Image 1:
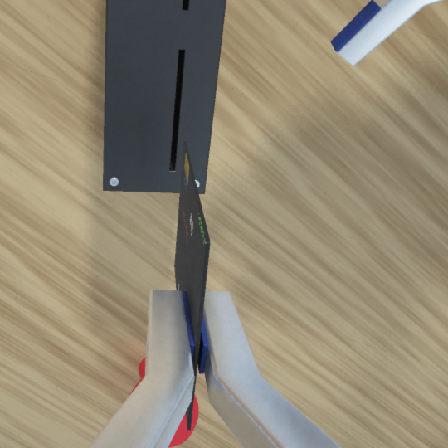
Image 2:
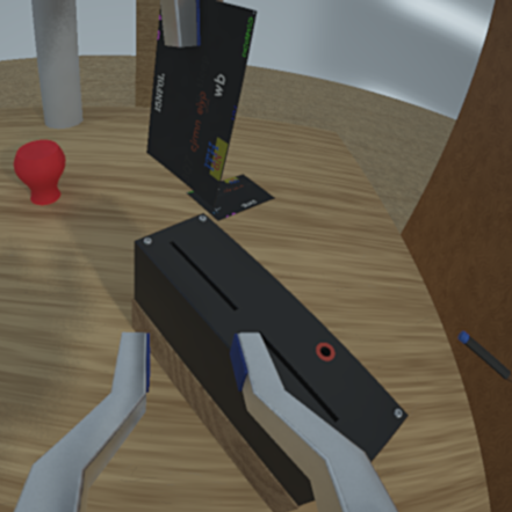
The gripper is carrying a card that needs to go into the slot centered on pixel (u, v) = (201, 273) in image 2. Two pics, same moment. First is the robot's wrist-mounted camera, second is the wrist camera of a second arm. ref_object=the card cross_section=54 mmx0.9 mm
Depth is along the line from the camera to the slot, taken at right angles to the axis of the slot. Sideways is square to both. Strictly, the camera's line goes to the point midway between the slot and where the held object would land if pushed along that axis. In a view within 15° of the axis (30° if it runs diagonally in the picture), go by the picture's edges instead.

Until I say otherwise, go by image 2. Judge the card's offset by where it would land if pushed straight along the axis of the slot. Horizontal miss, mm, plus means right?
-19 mm
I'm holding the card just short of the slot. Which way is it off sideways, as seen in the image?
Left.
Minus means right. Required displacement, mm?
-19 mm
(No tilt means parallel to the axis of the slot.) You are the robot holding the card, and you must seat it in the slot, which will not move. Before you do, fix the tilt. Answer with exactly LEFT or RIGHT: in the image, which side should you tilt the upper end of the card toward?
LEFT
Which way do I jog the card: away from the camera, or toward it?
toward
